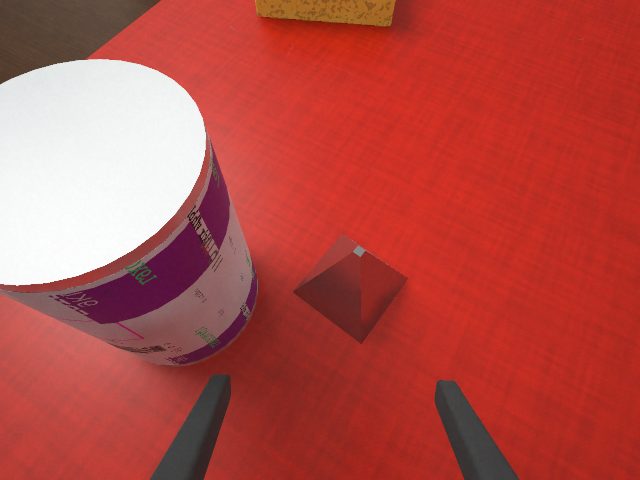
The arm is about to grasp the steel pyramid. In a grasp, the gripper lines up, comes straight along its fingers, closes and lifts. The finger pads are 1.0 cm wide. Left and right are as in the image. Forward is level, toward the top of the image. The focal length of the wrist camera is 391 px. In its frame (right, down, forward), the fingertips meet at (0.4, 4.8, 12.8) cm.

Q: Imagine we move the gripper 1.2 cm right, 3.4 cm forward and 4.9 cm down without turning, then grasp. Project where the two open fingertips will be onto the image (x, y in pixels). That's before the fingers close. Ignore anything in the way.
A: (283, 323) and (423, 326)

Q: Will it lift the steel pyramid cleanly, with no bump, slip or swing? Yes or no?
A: No
